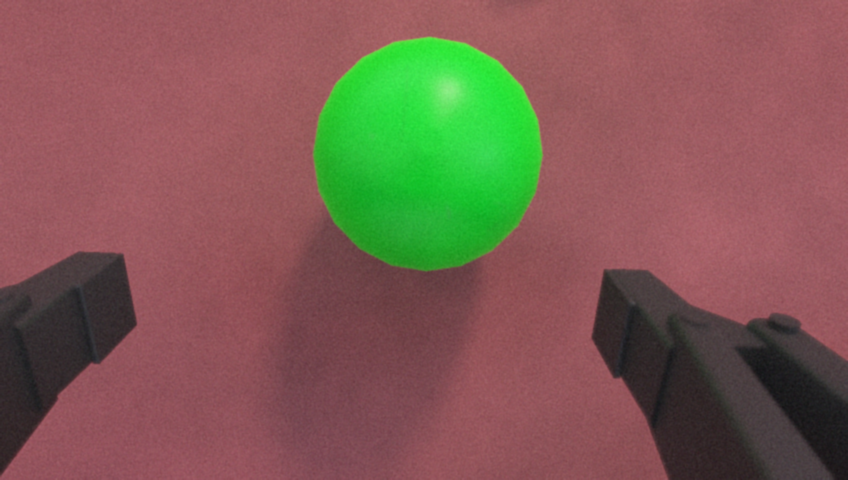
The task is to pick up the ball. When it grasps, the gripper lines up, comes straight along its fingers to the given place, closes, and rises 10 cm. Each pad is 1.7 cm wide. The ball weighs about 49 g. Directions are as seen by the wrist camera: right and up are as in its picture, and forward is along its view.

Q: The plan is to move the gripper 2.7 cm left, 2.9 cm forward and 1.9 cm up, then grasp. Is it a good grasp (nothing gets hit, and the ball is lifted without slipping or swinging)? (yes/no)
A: no
